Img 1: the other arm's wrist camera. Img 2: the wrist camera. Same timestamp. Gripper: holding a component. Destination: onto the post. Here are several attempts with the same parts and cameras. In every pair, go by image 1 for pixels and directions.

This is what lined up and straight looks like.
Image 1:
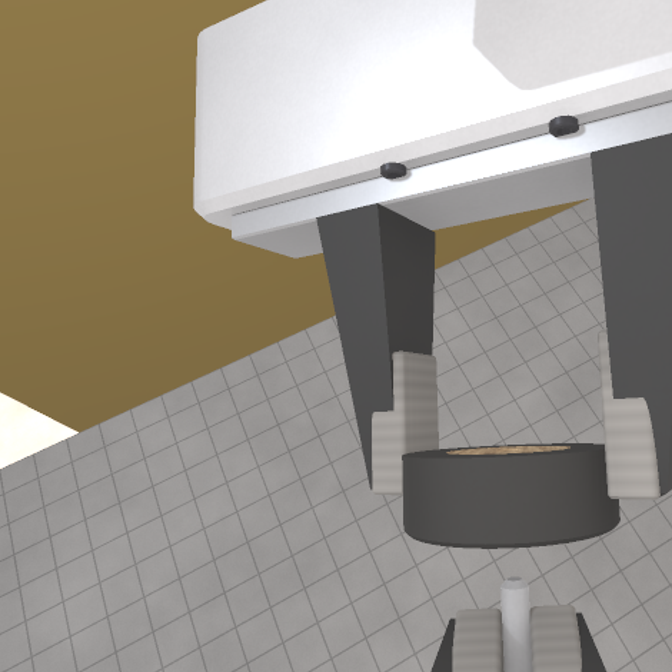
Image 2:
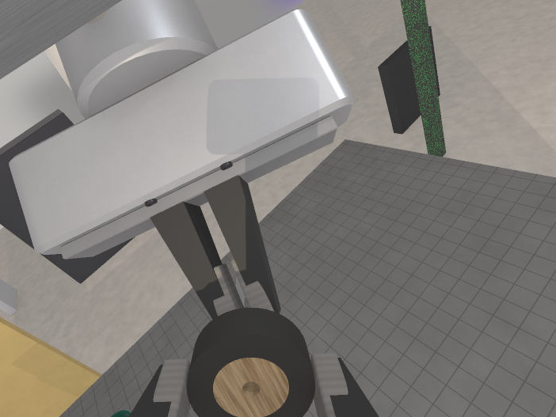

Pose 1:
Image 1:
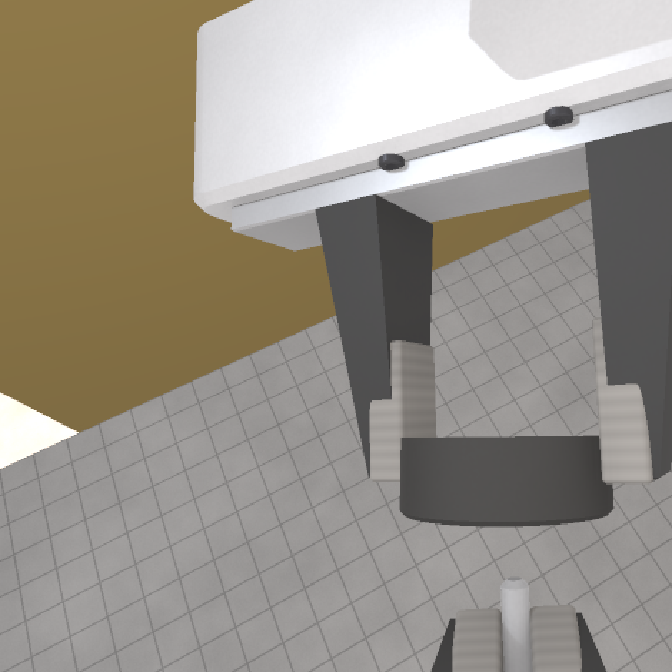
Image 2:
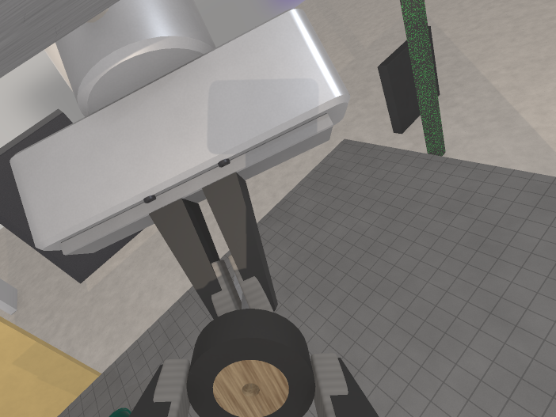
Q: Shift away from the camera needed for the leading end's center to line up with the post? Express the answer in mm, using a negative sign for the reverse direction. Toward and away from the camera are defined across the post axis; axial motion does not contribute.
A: -1
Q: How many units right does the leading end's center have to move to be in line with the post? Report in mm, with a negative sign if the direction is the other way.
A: 1
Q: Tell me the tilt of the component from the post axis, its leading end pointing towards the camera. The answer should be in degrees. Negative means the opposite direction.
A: 1.8
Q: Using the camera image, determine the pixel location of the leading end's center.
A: (506, 511)
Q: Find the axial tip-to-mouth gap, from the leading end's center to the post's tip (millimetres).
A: 11

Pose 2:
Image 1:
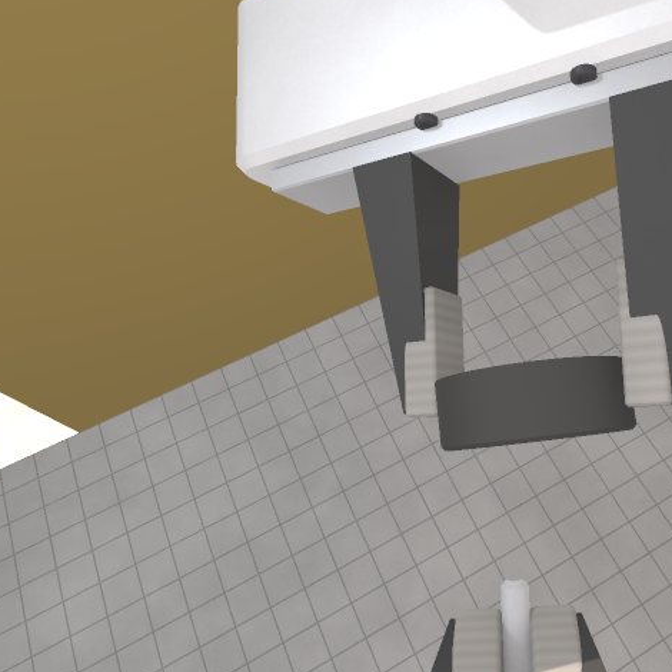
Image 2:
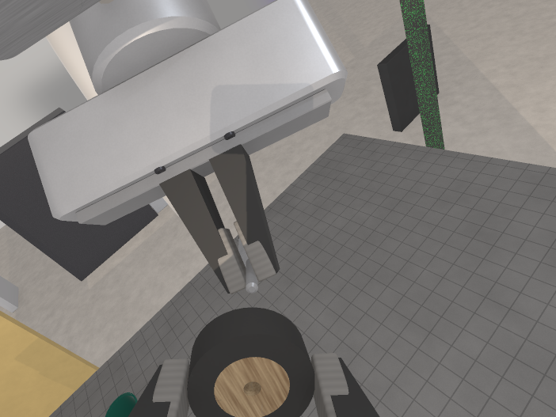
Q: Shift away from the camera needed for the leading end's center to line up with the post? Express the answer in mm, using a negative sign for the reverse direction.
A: -9
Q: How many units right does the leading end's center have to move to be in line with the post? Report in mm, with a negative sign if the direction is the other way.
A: -6
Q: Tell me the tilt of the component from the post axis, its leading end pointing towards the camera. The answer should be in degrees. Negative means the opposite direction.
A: 1.7
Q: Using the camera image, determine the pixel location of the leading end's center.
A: (538, 440)
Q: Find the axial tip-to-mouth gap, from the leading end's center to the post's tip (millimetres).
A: 23

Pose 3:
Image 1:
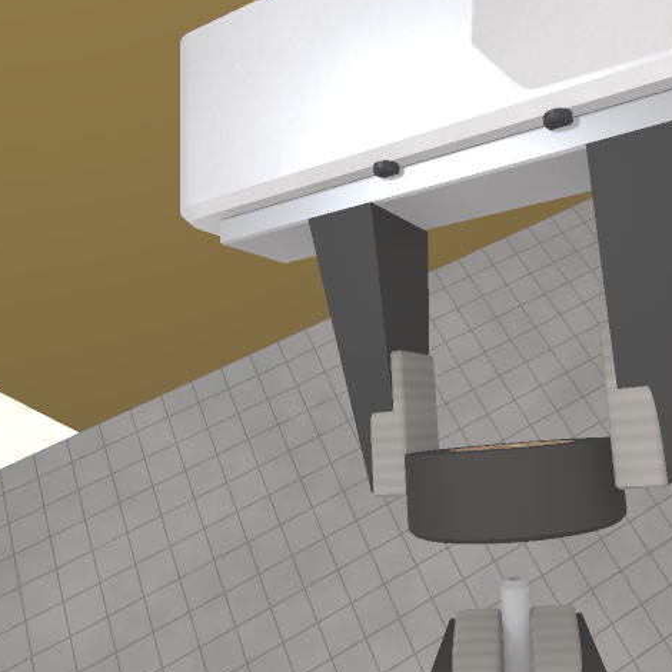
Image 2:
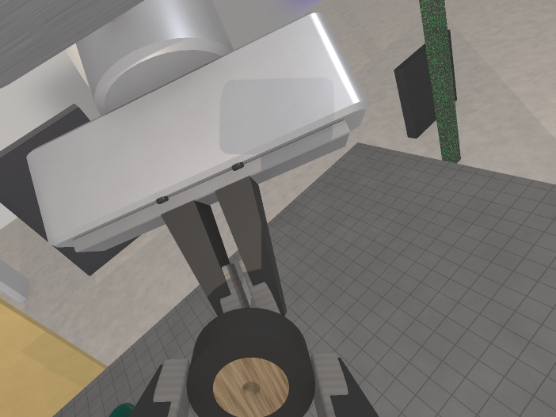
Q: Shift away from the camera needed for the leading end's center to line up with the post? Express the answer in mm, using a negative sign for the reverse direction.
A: 1
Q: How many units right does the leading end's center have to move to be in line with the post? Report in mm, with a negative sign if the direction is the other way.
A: -1
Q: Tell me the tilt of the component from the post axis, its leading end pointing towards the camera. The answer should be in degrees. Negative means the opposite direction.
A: 0.9
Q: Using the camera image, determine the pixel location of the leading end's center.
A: (517, 522)
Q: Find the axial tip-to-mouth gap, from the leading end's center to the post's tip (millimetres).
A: 10

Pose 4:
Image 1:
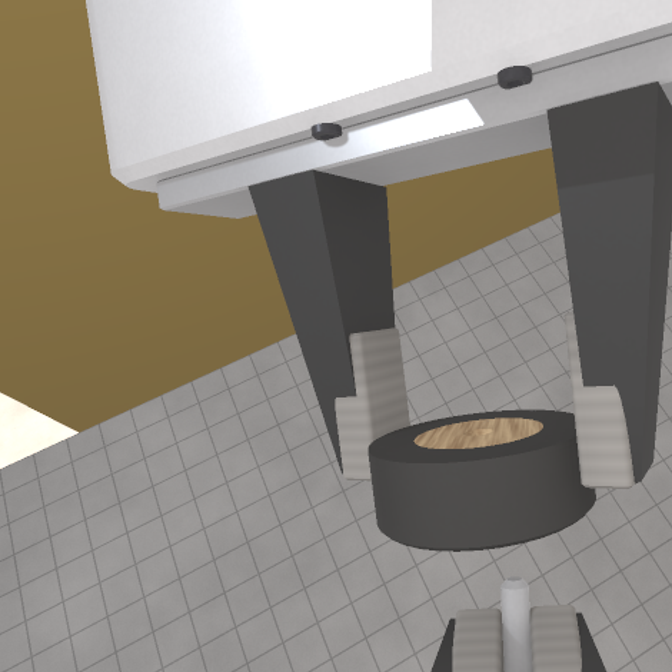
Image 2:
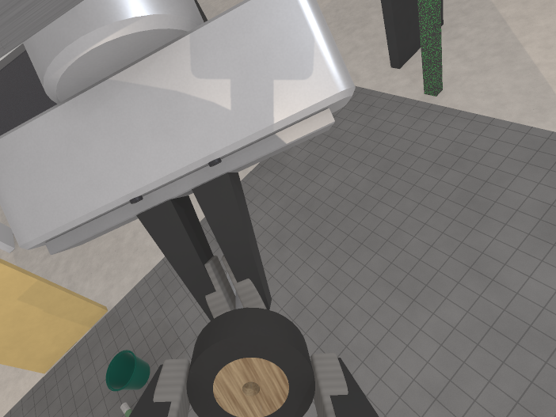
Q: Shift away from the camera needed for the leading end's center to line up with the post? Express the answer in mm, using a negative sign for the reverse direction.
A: 2
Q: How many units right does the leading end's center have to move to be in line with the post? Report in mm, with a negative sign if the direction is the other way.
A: 4
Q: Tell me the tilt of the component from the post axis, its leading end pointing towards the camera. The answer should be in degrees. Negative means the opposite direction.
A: -10.8
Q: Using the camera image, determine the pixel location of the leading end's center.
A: (487, 507)
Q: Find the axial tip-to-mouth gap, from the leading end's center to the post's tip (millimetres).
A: 13
